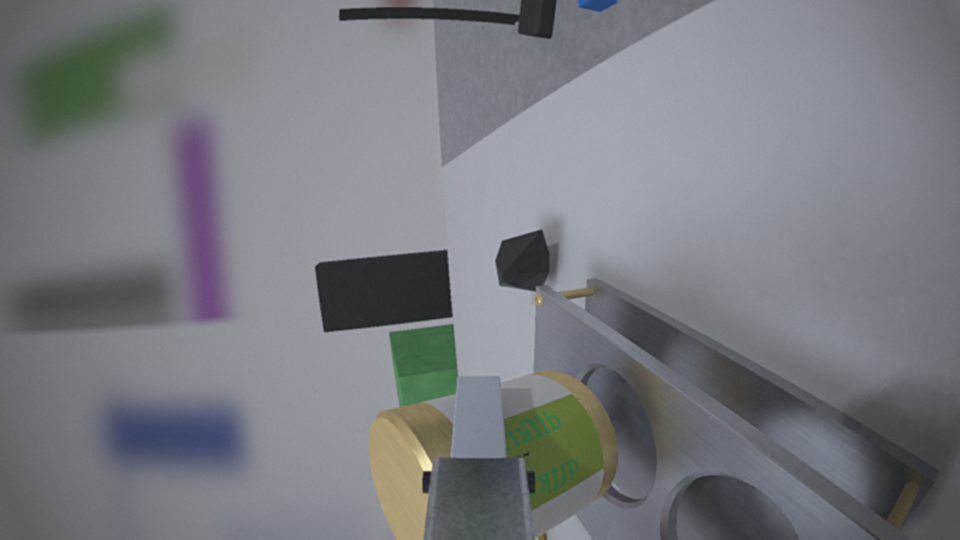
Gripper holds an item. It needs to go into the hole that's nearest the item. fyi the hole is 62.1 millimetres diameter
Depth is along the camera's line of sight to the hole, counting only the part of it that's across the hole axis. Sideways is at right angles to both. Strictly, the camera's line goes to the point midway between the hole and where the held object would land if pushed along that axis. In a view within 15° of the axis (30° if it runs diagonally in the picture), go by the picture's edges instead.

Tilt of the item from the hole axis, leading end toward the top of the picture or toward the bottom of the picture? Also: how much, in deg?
Up, 7°
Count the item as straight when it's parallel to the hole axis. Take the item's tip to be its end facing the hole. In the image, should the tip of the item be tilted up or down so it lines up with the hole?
down
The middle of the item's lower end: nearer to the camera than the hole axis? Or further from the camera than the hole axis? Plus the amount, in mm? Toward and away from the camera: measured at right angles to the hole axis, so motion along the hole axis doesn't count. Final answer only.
Further, 3.6 mm
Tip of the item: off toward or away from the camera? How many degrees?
Away, 19°
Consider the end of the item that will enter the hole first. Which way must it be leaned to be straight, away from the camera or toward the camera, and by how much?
Toward the camera, 19°
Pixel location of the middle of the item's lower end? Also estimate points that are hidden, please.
(561, 438)
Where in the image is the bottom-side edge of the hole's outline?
(626, 504)
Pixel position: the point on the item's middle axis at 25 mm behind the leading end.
(515, 459)
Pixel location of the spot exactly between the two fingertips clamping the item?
(478, 456)
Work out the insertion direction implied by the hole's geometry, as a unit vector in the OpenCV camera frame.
[0.96, -0.10, 0.27]
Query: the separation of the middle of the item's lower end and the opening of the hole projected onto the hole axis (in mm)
18.4 mm
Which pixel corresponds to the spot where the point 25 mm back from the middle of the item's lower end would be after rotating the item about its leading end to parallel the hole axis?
(504, 453)
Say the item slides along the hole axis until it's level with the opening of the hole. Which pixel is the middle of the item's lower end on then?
(598, 426)
